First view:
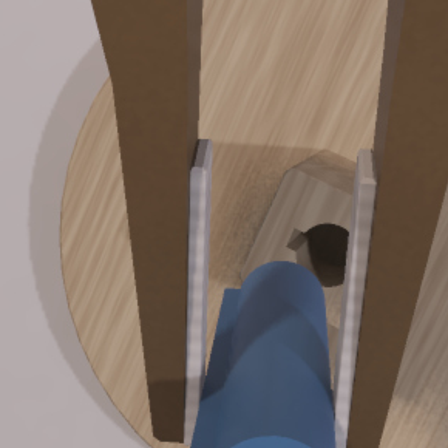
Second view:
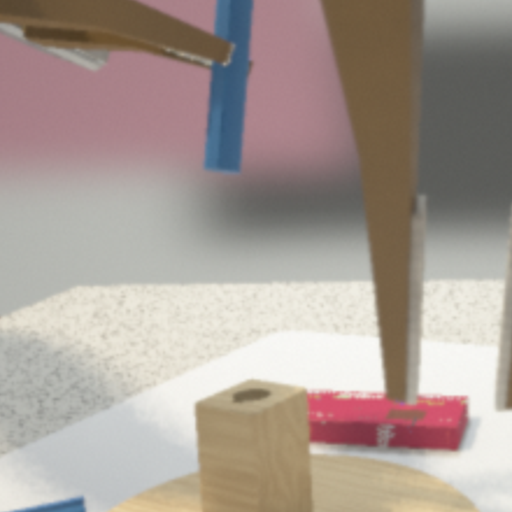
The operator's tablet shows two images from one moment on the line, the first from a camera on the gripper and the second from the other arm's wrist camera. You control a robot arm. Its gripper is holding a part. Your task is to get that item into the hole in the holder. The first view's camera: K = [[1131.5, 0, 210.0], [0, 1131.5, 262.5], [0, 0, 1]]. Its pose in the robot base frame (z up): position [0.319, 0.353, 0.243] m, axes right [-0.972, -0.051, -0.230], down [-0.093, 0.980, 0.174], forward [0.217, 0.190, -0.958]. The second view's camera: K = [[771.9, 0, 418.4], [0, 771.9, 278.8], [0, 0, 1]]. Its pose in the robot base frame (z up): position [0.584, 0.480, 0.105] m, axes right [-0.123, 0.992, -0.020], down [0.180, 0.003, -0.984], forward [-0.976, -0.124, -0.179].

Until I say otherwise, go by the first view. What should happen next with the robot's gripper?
Swing the part's tail end 9 deg left and 5 deg up in the image, pivoting on its leading end. Twist it 20 deg clockwise, as seen from its tail end. Move the part 3.4 mm left and 6.3 mm down in the image. Then guide it straight in.
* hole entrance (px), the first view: [327, 255]
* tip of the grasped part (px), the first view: [281, 302]
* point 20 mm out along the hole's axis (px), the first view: [313, 273]
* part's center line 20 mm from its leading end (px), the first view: [278, 354]
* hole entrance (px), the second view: [251, 394]
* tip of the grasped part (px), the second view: [222, 171]
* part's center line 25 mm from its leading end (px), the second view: [228, 93]
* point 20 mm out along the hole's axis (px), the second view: [248, 336]
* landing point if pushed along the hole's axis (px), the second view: [236, 391]
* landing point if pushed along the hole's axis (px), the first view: [345, 224]
